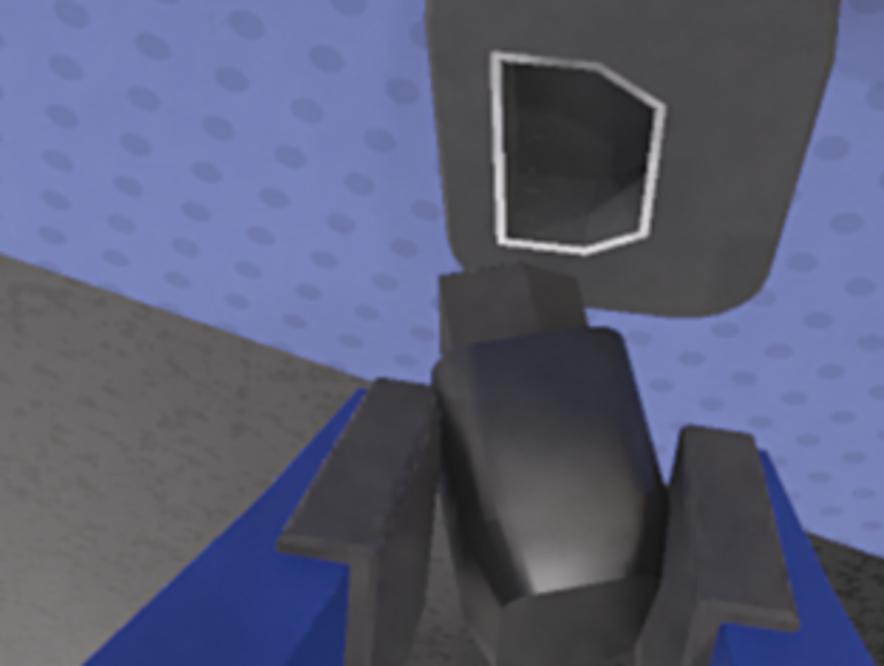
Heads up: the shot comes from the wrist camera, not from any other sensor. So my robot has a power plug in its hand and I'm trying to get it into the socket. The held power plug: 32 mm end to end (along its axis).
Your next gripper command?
Tilt the power plug's tail end 20.1 degrees to the left, pivoting on its leading end. Roll it 3.0 degrees anticlockwise, as seen from its tail end. Shift the power plug 3.9 mm to the right and 12.3 mm toward the viewer. Then push it straight in.
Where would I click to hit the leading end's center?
(504, 335)
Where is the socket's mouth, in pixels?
(574, 166)
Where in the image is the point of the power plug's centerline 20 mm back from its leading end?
(546, 513)
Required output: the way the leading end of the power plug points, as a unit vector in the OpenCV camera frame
[-0.20, -0.91, 0.35]
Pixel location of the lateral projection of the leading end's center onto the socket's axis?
(558, 267)
